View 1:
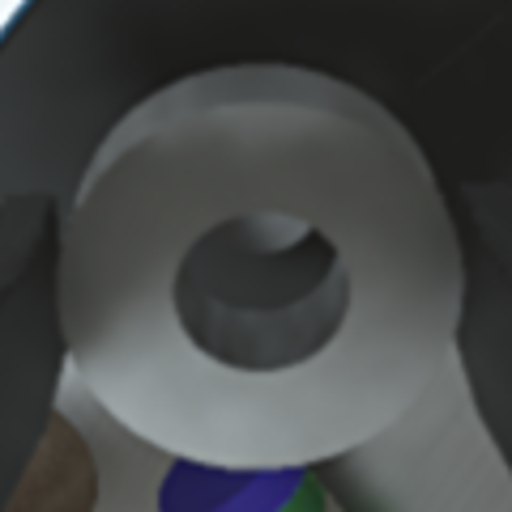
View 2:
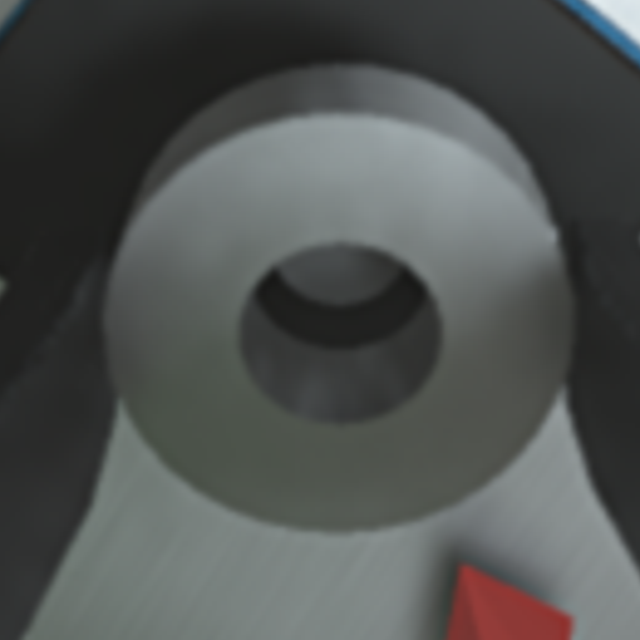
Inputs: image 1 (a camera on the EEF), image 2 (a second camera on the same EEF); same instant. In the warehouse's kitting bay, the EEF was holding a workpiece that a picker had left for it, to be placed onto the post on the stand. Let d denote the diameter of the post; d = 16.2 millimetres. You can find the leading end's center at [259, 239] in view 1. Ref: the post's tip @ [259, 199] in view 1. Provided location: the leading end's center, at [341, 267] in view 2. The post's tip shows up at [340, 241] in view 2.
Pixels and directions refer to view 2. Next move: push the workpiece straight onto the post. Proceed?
Yes. It's lined up and straight, so guide it straight on.
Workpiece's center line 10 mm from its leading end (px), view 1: [261, 273]
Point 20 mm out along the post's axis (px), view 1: [260, 264]
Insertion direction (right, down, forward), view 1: [-0.06, -0.32, 0.95]
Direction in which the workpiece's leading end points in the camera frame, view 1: [-0.07, -0.30, 0.95]
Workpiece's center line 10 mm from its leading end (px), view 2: [341, 309]
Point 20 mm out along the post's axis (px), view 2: [341, 317]
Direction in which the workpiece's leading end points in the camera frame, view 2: [-0.05, -0.34, 0.94]
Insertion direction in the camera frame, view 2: [-0.06, -0.32, 0.95]
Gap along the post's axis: 10 mm
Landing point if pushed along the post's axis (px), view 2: [340, 231]
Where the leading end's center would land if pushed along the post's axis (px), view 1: [259, 208]
